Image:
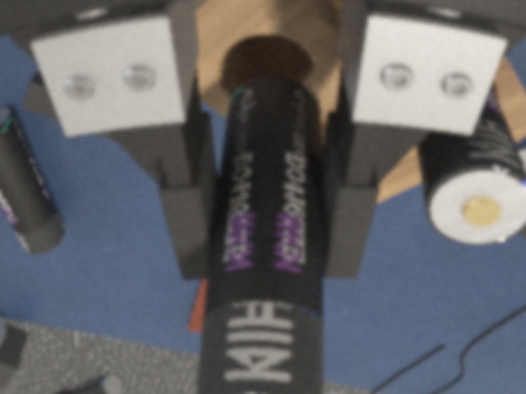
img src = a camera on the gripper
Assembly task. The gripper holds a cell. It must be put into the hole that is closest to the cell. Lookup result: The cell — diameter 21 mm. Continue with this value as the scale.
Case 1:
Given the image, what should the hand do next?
Tilt the cell's tail end 4.3° to the left and 7.5° toward the viewer, pivoting on its tip. Move the cell 0.32 cm to the left and 0.49 cm toward the viewer. Then slide it straight in.

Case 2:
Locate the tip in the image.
x=274, y=110

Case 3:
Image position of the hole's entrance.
x=267, y=75

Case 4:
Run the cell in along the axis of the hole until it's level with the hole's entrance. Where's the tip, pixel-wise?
x=277, y=93
